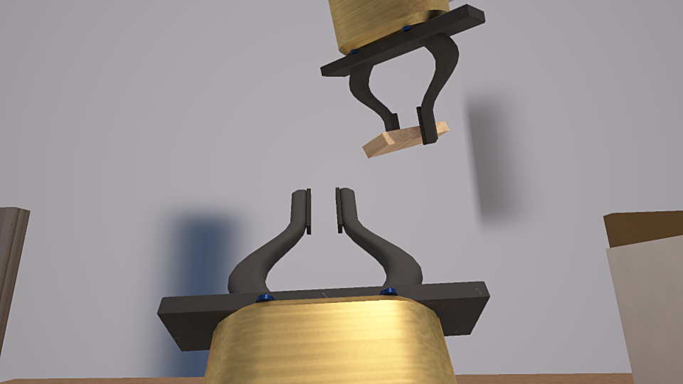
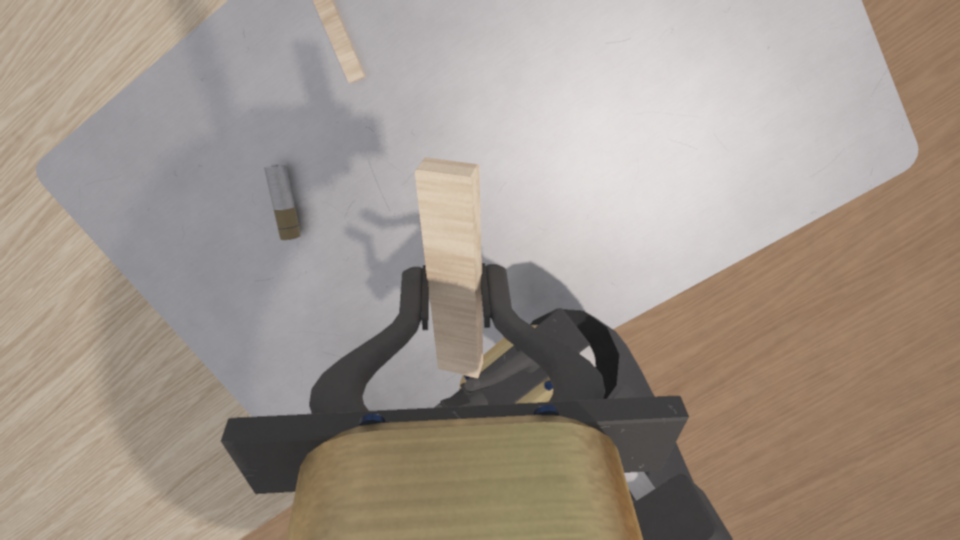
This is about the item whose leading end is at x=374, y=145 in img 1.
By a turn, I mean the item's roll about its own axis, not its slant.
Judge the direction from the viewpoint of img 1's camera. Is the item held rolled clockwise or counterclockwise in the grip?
counterclockwise
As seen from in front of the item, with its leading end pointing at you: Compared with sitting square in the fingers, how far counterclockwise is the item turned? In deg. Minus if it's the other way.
19
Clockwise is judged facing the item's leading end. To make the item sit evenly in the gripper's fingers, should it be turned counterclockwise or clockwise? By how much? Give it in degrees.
19° clockwise
